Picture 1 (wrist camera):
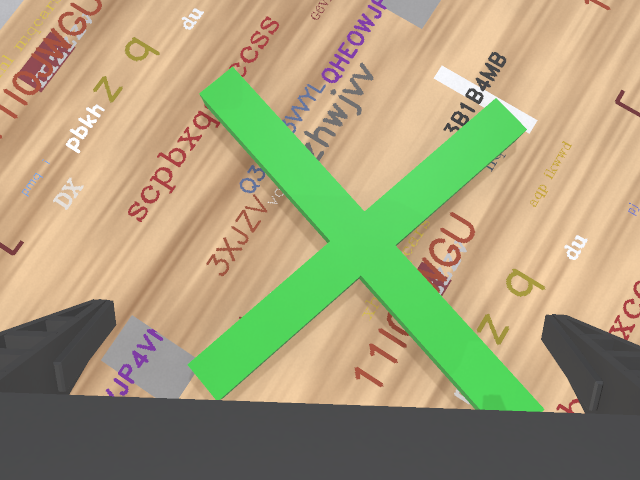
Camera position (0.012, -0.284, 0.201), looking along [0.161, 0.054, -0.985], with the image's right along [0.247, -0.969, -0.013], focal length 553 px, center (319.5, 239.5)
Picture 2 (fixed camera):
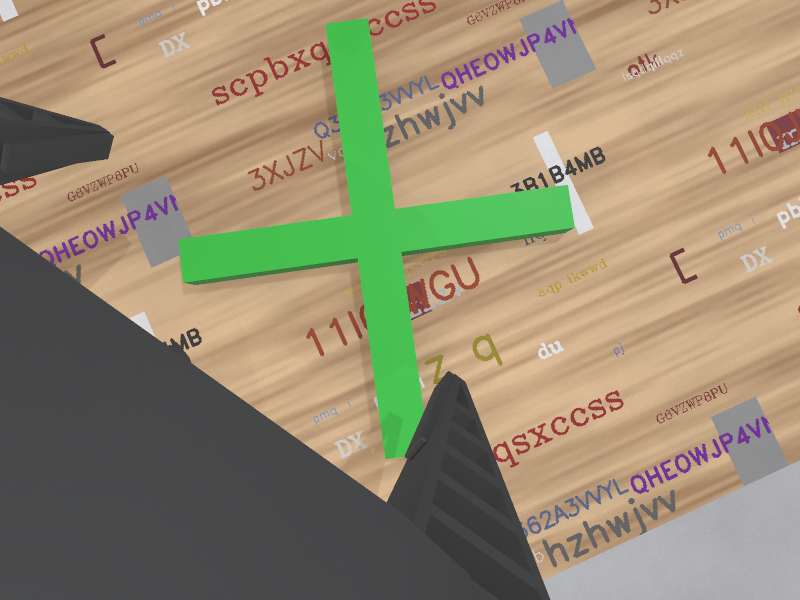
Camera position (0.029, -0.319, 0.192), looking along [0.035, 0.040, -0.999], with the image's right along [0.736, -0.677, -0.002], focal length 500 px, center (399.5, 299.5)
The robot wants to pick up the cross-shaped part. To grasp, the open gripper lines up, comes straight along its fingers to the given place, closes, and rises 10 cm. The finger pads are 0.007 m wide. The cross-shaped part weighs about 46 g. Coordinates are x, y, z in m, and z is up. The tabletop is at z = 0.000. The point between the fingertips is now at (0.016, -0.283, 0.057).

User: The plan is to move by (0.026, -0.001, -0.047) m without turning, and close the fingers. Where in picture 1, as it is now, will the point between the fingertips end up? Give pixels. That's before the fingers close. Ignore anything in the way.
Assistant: (348, 251)

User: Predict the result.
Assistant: It slips out of the fingers as they lift.
